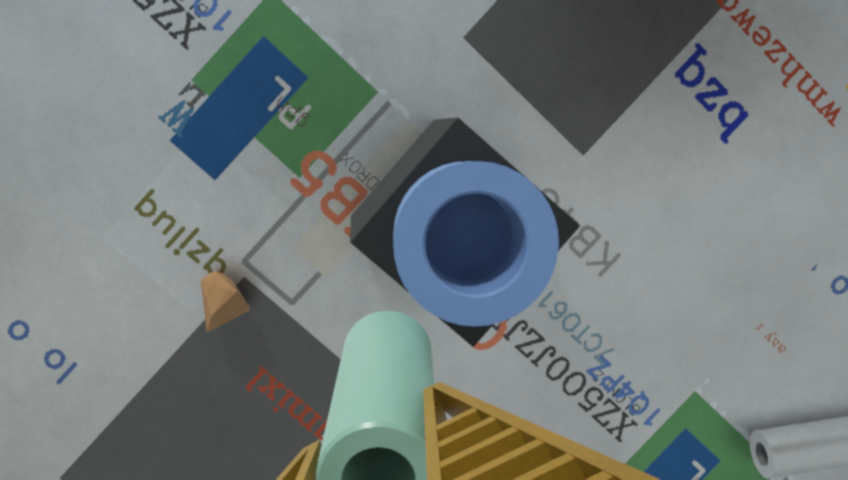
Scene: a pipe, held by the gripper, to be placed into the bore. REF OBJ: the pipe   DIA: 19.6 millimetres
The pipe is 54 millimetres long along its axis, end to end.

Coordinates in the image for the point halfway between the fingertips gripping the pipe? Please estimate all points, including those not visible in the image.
x=377, y=426
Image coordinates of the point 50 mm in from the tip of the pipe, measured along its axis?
x=379, y=469
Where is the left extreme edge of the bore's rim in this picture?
x=425, y=244
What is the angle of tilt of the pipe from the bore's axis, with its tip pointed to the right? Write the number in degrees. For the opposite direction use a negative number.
1
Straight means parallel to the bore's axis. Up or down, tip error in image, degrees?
Up 8°
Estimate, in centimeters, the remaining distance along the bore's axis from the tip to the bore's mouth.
Unclear from nearly end-on: probably 0 to 0.9 cm. A look from the side would settle it.
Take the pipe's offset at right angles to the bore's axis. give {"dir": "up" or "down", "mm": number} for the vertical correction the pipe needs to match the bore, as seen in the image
{"dir": "up", "mm": 24}
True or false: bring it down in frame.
False
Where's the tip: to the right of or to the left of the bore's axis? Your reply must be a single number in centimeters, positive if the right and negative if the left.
-2.0
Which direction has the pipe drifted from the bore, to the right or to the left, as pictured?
It has drifted to the left.
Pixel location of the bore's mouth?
x=476, y=244
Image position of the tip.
x=387, y=352
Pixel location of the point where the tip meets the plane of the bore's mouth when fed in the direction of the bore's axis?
x=387, y=351
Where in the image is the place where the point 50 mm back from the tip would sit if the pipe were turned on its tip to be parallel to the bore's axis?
x=384, y=429
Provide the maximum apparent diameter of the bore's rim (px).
102 px
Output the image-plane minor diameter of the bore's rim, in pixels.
100 px
